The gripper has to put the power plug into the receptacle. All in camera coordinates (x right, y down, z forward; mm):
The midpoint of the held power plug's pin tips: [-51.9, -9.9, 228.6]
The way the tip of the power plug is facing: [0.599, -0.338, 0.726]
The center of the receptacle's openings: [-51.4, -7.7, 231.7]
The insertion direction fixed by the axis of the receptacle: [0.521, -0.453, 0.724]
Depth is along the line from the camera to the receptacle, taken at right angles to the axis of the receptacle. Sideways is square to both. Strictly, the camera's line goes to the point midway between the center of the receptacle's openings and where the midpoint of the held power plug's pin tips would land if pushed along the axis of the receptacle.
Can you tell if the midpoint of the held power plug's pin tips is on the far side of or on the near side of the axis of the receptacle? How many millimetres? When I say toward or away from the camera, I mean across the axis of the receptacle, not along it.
2.4 mm to the near side

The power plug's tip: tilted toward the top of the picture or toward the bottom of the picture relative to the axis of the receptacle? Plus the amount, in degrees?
8° down

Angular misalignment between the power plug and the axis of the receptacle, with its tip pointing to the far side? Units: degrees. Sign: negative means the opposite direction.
-1

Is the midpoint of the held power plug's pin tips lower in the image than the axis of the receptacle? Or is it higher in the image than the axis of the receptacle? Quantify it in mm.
2.7 mm higher
